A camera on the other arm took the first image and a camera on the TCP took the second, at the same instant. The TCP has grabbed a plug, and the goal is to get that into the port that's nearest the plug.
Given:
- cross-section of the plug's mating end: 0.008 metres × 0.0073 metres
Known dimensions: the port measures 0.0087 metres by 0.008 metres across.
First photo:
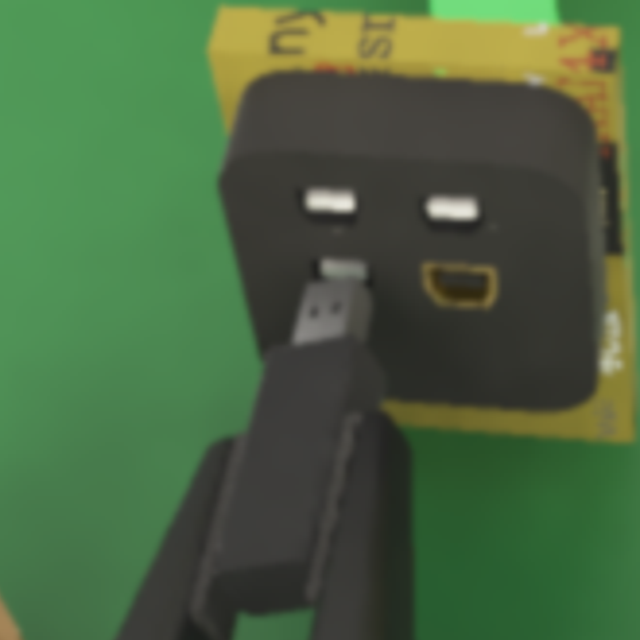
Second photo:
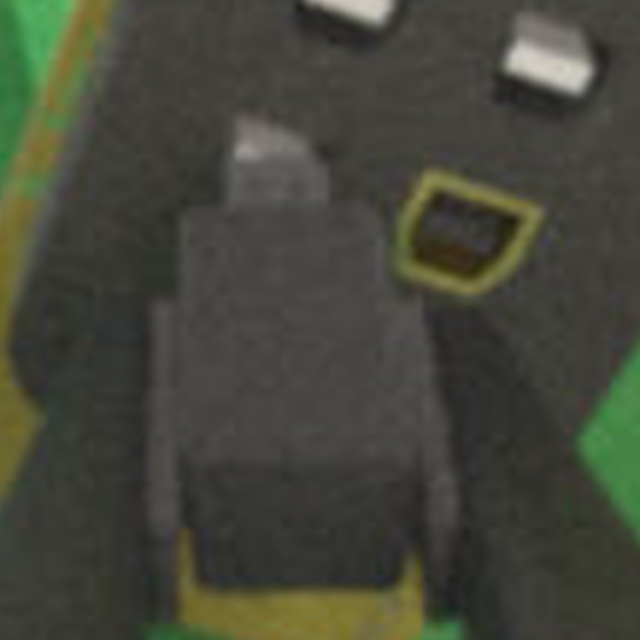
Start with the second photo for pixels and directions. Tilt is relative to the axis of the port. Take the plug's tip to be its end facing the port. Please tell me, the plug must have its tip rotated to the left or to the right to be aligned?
To the right.

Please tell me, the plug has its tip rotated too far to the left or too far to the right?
Too far to the left.

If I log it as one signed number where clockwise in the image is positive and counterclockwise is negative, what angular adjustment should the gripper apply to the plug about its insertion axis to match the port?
21°

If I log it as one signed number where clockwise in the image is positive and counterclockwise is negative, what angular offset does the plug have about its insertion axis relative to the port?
-21°

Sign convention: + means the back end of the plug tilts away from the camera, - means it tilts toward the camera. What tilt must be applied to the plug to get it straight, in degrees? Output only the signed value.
+4
